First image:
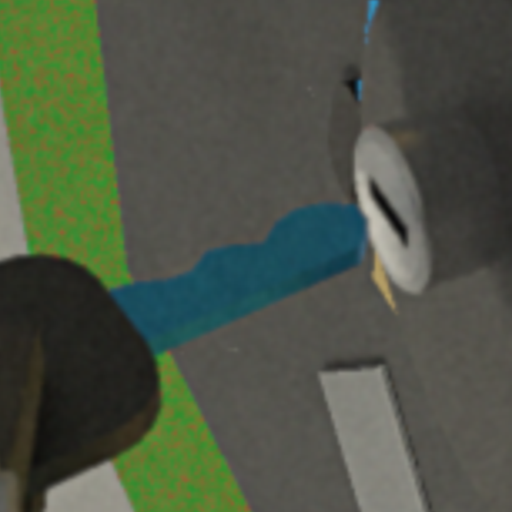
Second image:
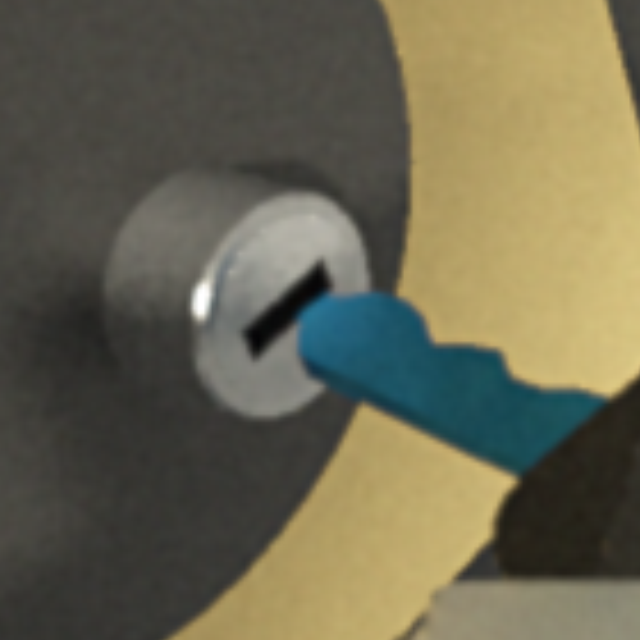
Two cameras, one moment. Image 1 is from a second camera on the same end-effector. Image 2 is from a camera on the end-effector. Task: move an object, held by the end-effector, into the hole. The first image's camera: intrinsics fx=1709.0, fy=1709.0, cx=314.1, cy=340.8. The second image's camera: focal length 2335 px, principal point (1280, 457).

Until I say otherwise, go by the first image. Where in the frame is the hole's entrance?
(388, 211)
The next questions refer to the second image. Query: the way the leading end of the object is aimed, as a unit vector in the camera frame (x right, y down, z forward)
[-0.85, -0.35, 0.38]
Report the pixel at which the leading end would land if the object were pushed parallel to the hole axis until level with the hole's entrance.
(287, 307)
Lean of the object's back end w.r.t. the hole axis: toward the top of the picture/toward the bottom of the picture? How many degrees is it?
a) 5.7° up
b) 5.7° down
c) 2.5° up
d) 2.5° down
b
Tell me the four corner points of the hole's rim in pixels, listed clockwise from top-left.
(238, 331), (322, 255), (334, 287), (253, 363)
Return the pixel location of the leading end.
(318, 317)
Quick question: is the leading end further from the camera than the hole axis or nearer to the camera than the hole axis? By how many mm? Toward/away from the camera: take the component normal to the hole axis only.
nearer, 0.1 mm
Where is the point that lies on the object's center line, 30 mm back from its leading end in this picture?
(615, 459)
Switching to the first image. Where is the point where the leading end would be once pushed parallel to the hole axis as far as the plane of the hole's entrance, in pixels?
(388, 212)
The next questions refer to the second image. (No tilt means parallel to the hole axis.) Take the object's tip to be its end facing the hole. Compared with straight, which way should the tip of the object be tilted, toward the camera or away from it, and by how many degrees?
Toward the camera, 5.7°
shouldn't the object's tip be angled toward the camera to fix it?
yes
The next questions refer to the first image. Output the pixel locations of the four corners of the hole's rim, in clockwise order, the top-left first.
(369, 171), (408, 227), (407, 251), (369, 195)
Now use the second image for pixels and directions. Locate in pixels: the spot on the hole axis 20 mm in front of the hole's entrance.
(506, 379)
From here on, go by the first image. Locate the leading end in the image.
(362, 219)
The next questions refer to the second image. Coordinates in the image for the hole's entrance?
(287, 308)
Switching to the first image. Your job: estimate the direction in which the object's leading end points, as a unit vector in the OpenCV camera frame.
[0.85, -0.39, 0.34]
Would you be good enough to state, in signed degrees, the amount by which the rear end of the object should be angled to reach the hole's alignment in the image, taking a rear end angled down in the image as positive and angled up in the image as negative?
-6.3°
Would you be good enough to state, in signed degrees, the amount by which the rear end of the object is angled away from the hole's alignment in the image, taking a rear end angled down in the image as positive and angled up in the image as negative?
+6.3°
